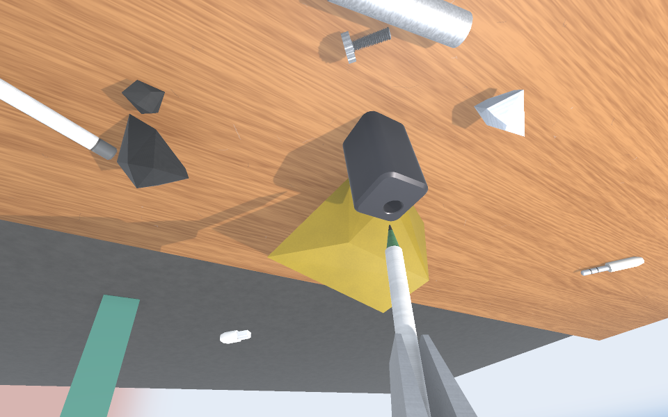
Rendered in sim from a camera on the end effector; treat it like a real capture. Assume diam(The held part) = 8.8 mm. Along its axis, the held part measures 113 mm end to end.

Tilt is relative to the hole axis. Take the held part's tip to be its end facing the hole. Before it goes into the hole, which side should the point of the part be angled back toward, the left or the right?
It should be angled back toward the left.

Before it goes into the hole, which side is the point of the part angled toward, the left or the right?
It's angled toward the right.

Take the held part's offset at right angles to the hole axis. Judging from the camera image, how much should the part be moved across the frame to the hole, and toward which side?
4 mm toward the right

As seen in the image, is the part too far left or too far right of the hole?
Too far left

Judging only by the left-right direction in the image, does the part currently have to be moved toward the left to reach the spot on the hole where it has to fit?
No

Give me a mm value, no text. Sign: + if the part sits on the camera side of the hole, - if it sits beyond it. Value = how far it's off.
-3

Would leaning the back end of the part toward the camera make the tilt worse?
Yes
